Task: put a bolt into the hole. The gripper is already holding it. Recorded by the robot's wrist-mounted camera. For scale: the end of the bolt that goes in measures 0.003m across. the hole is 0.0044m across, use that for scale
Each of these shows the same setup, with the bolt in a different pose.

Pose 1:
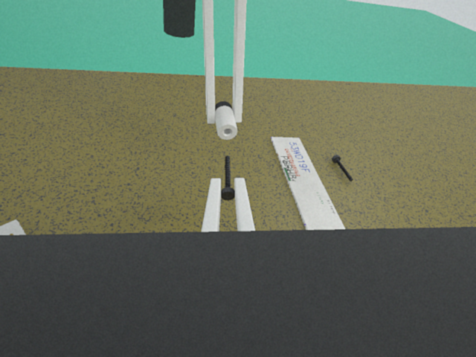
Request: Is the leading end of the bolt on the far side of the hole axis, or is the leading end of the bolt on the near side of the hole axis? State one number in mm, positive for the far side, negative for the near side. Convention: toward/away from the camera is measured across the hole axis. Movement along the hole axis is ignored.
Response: +1.1

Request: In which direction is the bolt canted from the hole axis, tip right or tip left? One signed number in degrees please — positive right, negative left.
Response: +6.6

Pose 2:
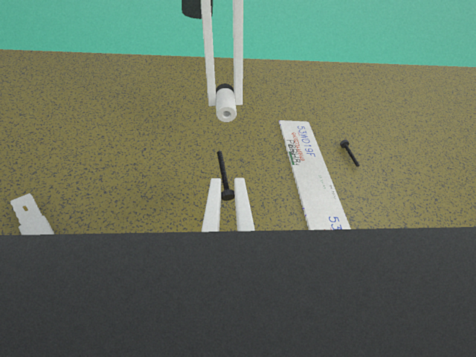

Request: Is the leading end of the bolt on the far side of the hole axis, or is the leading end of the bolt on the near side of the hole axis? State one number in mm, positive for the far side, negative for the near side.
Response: +1.0

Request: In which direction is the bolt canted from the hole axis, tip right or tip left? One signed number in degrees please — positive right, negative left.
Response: -6.6
